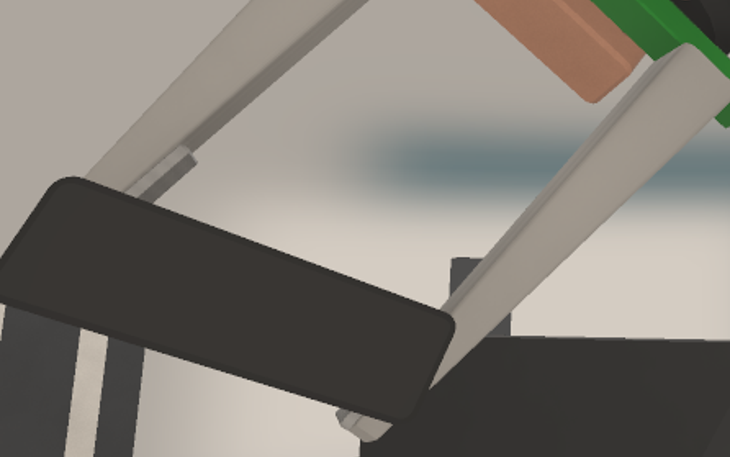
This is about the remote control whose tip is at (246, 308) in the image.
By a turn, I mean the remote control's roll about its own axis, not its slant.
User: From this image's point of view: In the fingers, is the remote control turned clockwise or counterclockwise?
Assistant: counterclockwise
